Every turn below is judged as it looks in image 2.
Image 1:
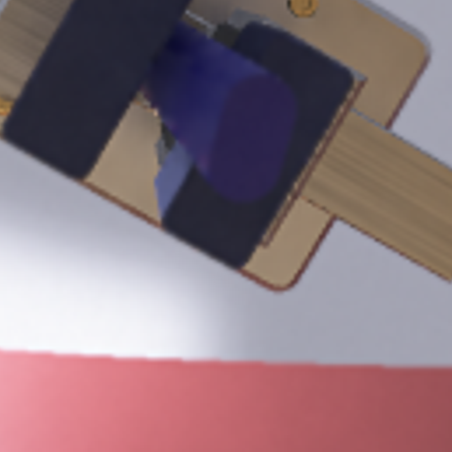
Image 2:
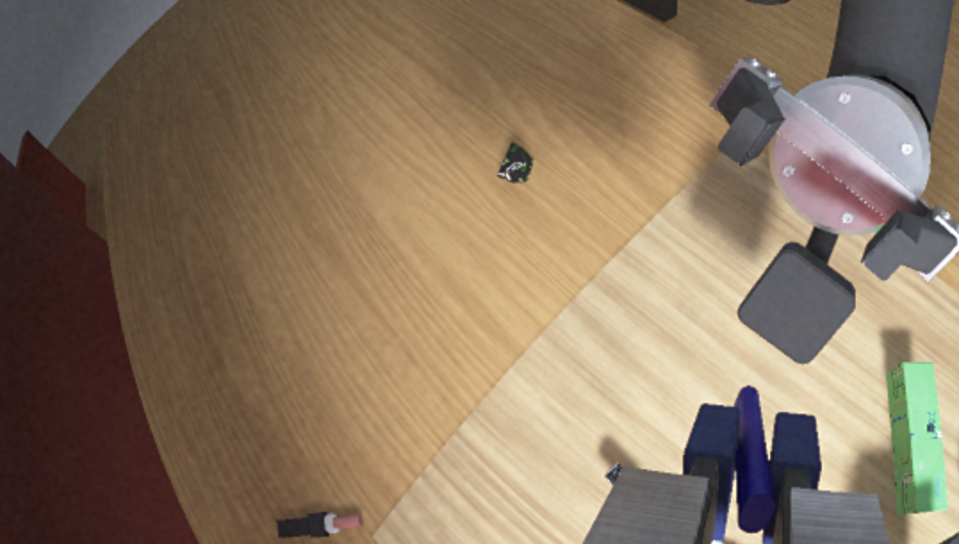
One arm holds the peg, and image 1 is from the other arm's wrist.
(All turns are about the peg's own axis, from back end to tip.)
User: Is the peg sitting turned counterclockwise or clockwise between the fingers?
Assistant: clockwise
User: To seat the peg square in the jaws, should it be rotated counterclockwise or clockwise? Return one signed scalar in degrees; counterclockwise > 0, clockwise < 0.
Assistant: 15.2
